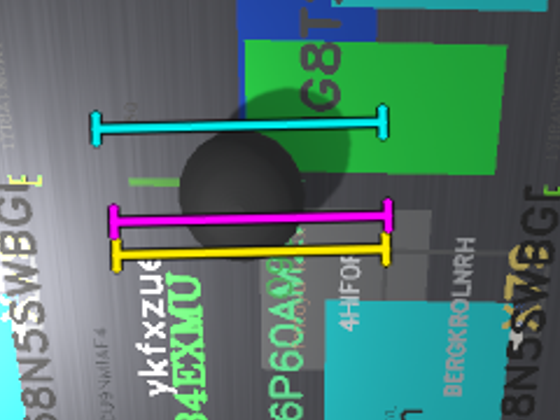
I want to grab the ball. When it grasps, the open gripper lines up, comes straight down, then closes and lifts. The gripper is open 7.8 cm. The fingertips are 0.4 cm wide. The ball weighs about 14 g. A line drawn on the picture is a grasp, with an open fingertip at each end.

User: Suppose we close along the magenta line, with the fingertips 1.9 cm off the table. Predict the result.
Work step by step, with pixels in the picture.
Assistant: Open fingertips: (113, 222) and (388, 215)
Way in: clear.
The fingers overlap it by 1.6 cm from their tips.
Width at the pads: 3.3 cm
Once gripped, the pads press on it about 15° from head-on.
Weight: about 14 g
Center of mass: (242, 197), 0.6 cm horizontally from the middle of where it's gripped
The pads can hold that.
Answer: It's held firmly, and lifts cleanly.
